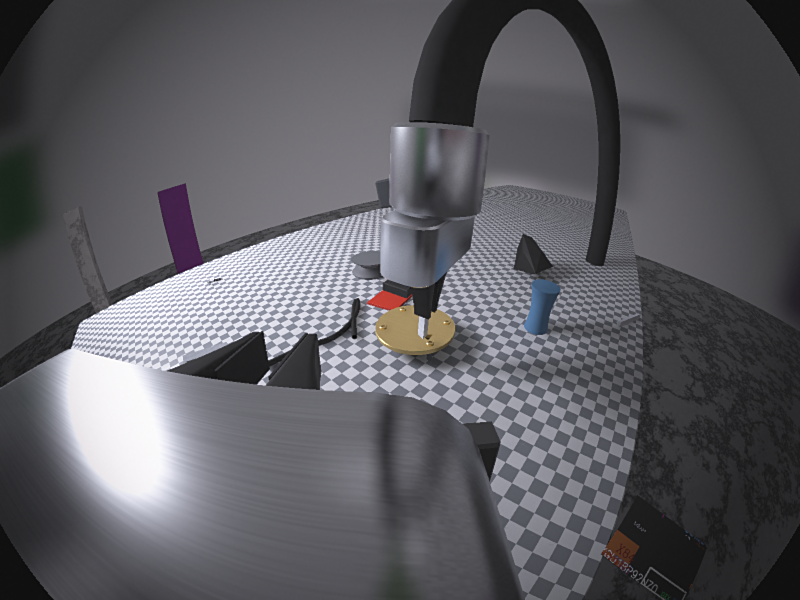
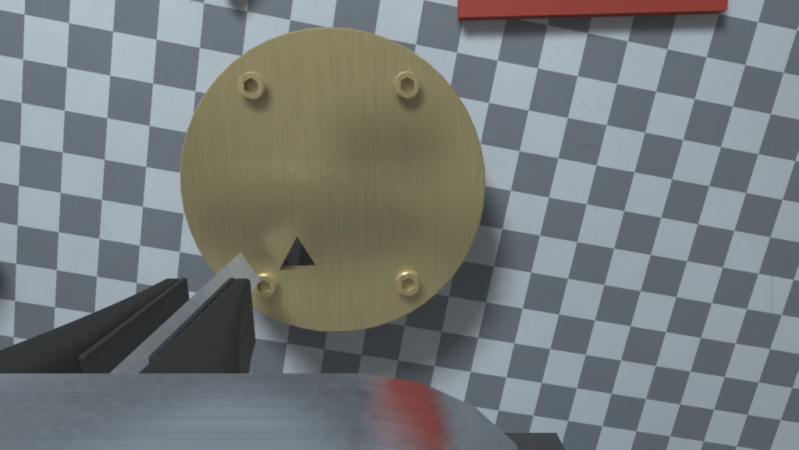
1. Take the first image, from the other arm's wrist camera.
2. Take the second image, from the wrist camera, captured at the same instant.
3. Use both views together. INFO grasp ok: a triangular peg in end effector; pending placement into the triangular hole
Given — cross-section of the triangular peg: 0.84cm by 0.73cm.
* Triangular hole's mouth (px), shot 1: [427, 336]
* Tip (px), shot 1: [422, 336]
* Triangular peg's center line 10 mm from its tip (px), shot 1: [423, 326]
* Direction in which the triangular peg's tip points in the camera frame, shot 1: [-0.03, 0.87, 0.48]
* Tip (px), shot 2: [242, 271]
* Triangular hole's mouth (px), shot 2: [298, 258]
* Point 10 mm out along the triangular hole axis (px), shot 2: [289, 268]
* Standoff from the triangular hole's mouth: 8.7 mm
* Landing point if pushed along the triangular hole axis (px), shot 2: [252, 262]
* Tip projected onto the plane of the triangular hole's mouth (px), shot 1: [422, 343]
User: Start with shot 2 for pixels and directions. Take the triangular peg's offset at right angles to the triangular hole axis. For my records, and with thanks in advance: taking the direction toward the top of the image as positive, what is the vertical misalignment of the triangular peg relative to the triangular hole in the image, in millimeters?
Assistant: -0.9 mm
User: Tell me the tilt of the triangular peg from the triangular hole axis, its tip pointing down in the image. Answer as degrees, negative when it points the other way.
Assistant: -2
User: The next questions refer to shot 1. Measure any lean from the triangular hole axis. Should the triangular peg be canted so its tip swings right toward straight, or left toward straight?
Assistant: Right
